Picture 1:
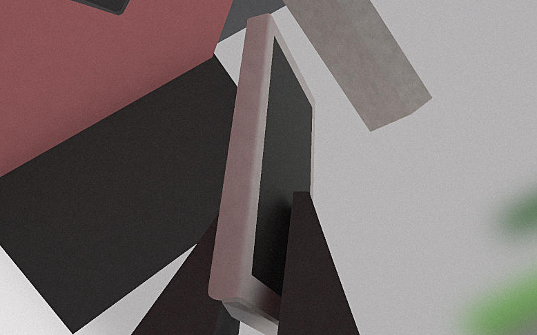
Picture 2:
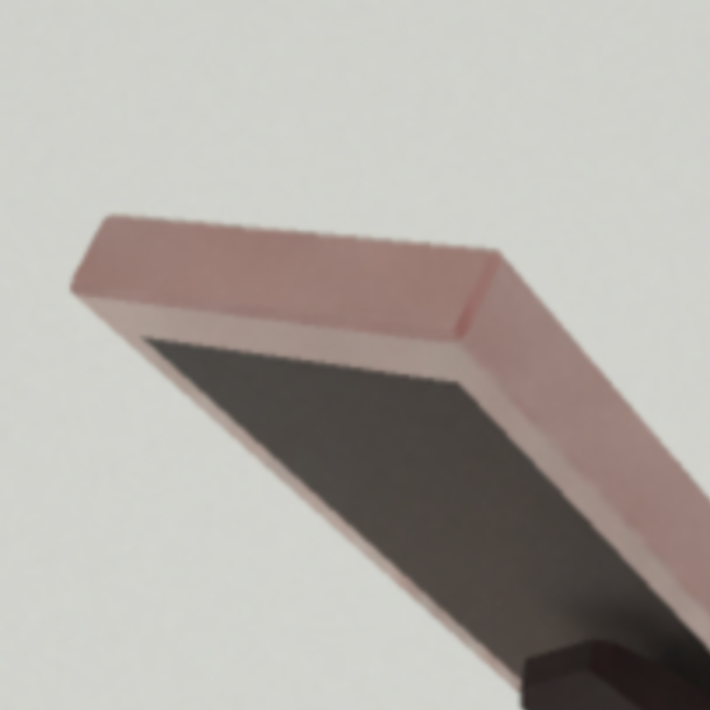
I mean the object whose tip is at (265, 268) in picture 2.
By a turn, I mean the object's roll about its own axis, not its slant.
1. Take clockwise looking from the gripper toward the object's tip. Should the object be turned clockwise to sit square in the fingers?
yes
